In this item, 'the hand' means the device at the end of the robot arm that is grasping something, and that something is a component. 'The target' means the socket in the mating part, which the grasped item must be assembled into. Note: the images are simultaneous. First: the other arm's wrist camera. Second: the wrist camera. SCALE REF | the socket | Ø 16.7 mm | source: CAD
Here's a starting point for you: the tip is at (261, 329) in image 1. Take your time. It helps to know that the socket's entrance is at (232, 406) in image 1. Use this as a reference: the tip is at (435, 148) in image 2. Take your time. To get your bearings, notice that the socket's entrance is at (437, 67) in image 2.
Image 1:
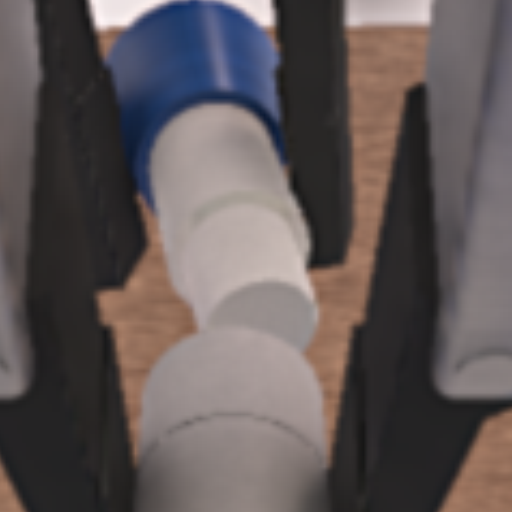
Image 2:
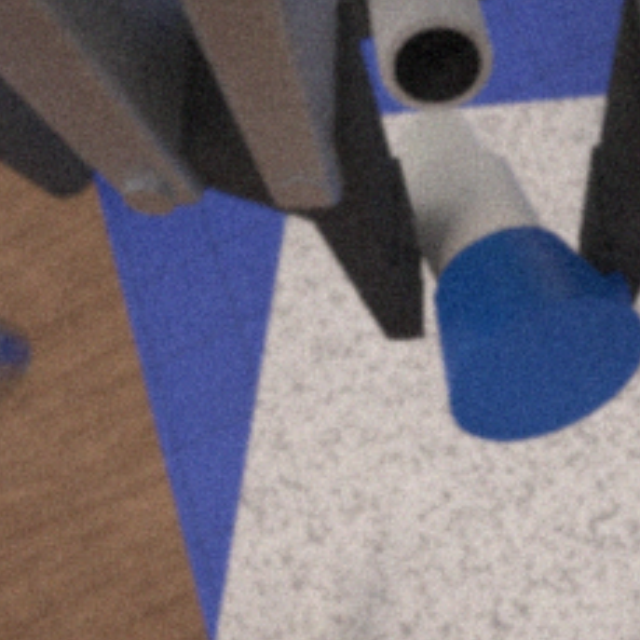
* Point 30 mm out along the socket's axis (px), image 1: (232, 271)
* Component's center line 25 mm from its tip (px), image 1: (225, 211)
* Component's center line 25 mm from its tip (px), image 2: (481, 239)
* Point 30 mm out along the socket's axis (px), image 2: (465, 190)
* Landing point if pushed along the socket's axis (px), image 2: (420, 78)
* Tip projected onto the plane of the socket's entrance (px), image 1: (263, 414)
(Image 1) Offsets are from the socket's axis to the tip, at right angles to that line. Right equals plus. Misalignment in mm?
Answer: 4 mm
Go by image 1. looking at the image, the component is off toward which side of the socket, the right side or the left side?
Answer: the right side
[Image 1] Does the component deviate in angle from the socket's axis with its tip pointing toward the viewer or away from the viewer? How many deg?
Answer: Away, 8°
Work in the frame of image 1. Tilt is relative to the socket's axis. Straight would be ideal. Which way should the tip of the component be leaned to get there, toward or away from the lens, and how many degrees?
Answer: Toward the lens, 8°
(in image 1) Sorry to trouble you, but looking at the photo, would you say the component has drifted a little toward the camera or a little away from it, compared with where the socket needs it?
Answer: away
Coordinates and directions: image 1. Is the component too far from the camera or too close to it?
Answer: Too far from the camera, by 1 mm.
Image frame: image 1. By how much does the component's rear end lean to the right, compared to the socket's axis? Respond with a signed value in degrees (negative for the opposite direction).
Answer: -11
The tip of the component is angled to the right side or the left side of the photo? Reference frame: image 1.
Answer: It is angled to the right side.
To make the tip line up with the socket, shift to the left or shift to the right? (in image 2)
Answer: Right
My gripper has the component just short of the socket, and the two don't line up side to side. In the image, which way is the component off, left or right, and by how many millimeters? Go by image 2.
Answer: Left, 3 mm
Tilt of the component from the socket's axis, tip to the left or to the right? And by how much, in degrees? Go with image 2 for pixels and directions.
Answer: Left, 10°
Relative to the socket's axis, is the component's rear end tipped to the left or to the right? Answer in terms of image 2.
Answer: Right
